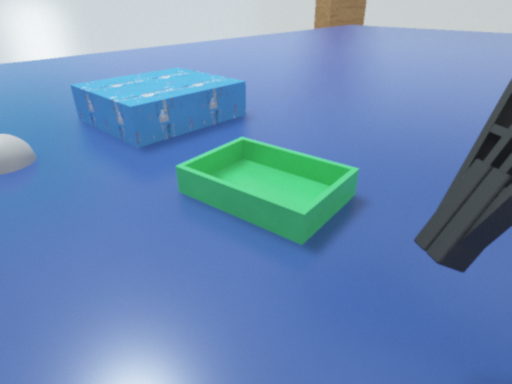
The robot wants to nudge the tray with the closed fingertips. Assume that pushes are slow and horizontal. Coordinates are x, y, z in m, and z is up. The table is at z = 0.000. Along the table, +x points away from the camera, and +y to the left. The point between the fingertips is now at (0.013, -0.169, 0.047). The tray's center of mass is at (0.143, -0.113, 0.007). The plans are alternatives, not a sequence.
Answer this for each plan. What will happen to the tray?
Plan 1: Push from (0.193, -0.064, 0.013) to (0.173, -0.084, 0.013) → It slides along with almost no turn.
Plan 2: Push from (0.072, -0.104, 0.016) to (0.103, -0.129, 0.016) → It slides, and turns counterclockwise by about 20° (seen from above).
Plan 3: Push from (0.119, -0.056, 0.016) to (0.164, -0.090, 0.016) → It slides, and turns clockwise by about 35° (seen from above).
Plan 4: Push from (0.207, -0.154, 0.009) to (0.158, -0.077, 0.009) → It slides, and turns counterclockwise by about 45° (seen from above).
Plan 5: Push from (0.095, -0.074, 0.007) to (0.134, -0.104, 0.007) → It slides along with almost no turn.
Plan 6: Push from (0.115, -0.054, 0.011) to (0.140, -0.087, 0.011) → It slides, and turns clockwise by about 15° (seen from above).
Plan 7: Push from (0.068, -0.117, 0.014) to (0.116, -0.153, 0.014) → It slides, and turns counterclockwise by about 35° (seen from above).
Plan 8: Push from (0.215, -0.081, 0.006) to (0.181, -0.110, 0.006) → It slides, and turns clockwise by about 15° (seen from above).
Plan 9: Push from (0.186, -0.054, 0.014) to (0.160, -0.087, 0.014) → It slides along with almost no turn.
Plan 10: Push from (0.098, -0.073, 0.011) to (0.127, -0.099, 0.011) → It slides along with almost no turn.
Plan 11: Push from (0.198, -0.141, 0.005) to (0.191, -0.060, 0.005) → It slides, and turns counterclockwise by about 25° (seen from above).
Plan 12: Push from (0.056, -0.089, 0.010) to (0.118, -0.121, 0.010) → It slides, and turns counterclockwise by about 25° (seen from above).
